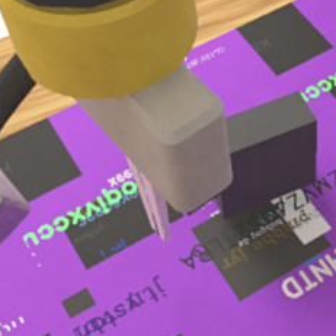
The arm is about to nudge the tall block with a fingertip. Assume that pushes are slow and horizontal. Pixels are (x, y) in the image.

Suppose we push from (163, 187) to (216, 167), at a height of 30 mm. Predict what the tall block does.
It slides along with almost no turn.
